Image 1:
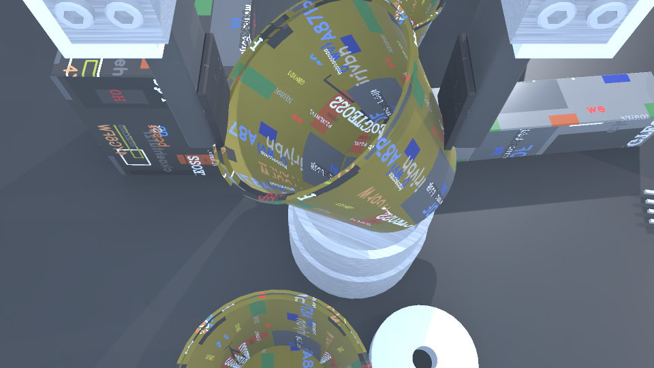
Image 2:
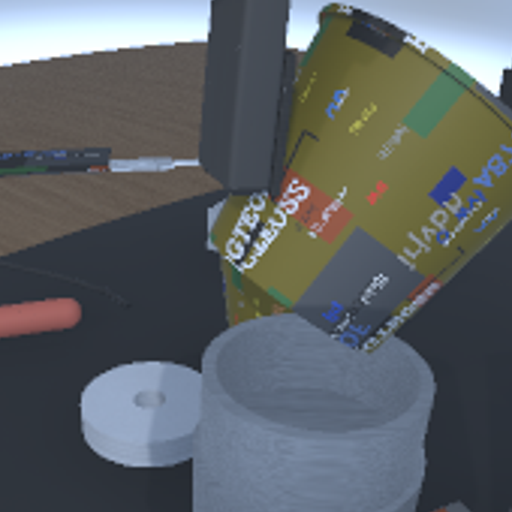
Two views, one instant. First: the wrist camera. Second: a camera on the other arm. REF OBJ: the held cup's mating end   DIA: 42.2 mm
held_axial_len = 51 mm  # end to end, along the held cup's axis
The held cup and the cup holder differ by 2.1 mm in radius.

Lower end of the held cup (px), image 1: [393, 170]
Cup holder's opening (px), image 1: [364, 189]
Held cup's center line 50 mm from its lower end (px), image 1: [304, 90]
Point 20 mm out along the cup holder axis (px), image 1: [370, 162]
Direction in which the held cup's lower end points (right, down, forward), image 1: [0.54, 0.38, 0.75]
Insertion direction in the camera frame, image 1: [-0.04, 0.45, 0.89]
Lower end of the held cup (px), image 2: [291, 291]
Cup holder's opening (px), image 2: [319, 368]
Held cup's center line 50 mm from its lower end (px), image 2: [436, 100]
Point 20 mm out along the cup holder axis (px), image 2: [329, 288]
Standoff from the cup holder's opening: 0.0190 m
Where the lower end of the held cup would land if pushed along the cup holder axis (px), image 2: [284, 368]
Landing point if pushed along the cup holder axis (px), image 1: [384, 195]

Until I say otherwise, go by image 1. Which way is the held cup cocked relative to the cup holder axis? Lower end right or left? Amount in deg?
Right, 33°

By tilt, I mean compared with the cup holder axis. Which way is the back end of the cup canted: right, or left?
It's canted left.

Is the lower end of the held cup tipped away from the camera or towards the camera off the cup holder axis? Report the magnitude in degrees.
Away, 12°

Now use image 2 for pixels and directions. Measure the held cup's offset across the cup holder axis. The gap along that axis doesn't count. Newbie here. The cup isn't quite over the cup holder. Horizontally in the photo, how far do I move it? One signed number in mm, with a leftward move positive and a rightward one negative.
-7.7 mm

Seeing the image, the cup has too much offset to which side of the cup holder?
The left

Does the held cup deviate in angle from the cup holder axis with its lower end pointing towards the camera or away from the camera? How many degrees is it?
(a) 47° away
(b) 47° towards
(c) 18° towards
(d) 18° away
c

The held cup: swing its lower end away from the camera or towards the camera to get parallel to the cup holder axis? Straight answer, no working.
Away
